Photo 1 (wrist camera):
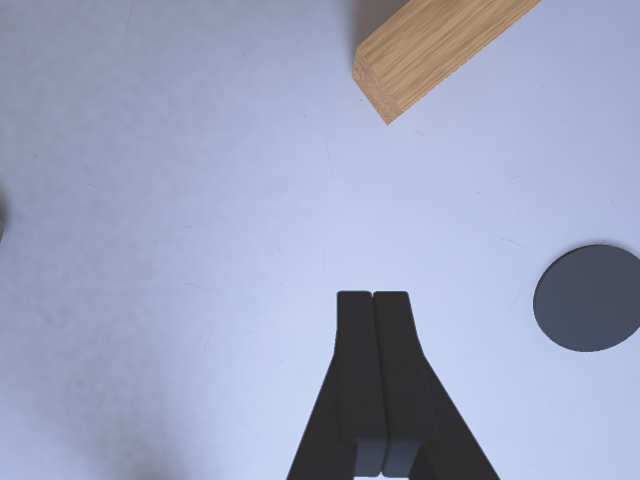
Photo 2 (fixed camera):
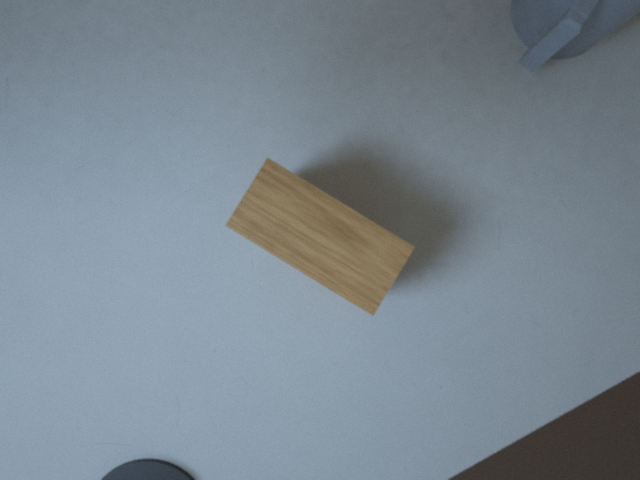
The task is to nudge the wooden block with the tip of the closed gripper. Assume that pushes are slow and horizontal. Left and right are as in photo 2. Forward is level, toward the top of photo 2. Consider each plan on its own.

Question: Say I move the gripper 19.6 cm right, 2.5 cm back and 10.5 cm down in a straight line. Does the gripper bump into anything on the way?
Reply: No.

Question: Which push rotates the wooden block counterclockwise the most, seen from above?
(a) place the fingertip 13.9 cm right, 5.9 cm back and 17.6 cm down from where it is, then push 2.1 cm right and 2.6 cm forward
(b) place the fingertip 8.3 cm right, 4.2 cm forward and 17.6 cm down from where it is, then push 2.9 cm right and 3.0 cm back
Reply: (a)

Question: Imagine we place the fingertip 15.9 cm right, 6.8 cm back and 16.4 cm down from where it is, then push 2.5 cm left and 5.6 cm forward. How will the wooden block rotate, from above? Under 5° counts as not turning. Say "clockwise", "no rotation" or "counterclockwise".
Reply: counterclockwise

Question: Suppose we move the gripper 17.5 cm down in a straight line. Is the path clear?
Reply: Yes.
